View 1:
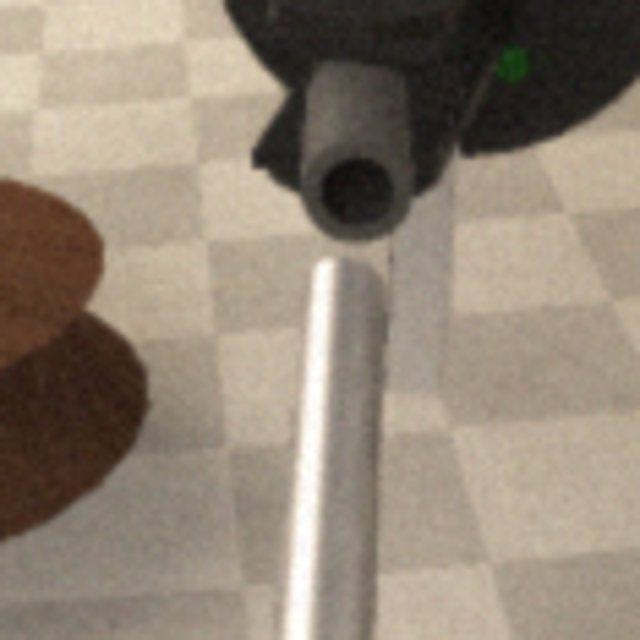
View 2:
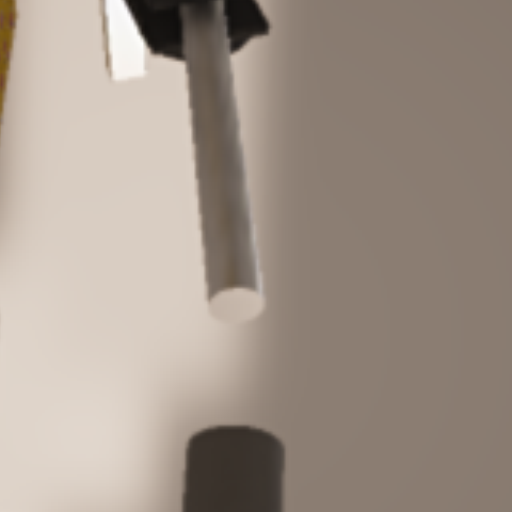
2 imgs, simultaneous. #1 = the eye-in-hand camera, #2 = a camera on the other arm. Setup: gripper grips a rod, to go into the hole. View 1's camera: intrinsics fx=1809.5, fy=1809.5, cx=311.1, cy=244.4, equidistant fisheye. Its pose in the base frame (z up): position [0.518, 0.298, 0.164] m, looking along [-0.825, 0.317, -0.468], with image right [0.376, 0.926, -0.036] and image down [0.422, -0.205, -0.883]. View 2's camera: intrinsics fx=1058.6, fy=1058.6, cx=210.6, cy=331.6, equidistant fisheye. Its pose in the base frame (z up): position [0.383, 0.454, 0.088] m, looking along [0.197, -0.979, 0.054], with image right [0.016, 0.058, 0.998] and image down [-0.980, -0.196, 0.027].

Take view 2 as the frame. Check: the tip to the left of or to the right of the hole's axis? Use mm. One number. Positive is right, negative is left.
-1
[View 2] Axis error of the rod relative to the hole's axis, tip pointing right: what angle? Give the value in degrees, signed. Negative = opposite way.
7
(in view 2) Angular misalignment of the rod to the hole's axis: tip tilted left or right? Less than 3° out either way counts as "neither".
right
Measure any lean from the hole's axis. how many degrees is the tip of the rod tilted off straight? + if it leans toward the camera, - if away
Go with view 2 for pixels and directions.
+2°
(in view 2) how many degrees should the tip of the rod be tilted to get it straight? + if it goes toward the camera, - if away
-2°
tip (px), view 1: (345, 291)
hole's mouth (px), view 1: (357, 192)
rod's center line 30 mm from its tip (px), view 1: (329, 555)
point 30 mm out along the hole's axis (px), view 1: (358, 360)
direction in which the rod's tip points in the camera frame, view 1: [0.05, -0.53, 0.85]
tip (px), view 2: (236, 306)
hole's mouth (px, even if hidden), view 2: (235, 449)
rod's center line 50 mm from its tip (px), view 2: (203, 23)
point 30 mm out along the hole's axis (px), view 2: (245, 216)
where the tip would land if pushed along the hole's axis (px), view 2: (229, 453)
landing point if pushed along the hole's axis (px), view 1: (346, 198)
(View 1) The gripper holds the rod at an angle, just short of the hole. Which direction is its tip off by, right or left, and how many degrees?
Right, 2 degrees
